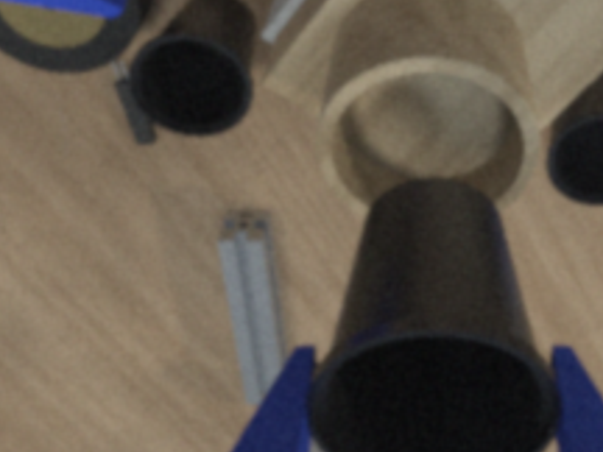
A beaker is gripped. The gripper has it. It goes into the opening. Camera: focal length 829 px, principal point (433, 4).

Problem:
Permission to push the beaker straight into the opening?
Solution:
Yes. It's lined up and straight, so slide it straight in.
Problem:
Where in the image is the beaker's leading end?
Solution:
(433, 231)
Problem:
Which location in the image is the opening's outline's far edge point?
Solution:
(427, 223)
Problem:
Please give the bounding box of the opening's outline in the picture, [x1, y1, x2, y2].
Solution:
[331, 72, 524, 223]
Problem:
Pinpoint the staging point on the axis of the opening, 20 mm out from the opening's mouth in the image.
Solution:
(427, 227)
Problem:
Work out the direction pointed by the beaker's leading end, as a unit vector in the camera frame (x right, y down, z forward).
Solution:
[0.00, -0.49, 0.87]
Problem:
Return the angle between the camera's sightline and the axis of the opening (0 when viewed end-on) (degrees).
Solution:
39.8
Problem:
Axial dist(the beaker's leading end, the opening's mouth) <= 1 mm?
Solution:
no
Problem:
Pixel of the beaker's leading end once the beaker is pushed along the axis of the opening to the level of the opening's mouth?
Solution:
(433, 144)
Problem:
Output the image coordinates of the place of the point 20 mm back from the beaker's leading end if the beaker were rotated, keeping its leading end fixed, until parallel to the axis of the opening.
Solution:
(433, 330)
